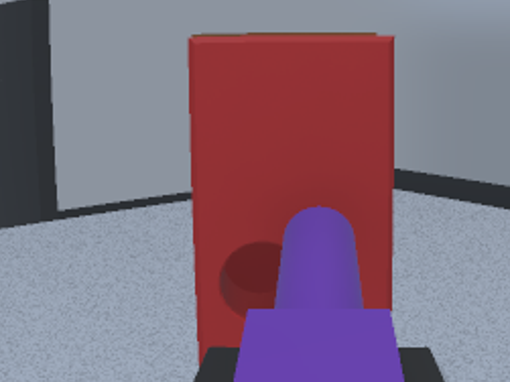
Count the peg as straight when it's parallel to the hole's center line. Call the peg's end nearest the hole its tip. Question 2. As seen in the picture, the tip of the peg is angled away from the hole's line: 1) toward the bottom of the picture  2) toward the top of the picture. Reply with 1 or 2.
2
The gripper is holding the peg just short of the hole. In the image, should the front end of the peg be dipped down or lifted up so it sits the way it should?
down
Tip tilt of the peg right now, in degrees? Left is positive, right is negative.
-5°
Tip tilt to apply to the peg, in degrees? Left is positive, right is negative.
+5°
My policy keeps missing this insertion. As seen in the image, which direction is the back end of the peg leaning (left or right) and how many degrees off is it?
Left, 5 degrees
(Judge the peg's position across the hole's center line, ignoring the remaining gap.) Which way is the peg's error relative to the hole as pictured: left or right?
Right
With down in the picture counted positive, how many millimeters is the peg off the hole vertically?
-10.5 mm
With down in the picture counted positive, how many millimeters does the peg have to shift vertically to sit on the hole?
10.5 mm
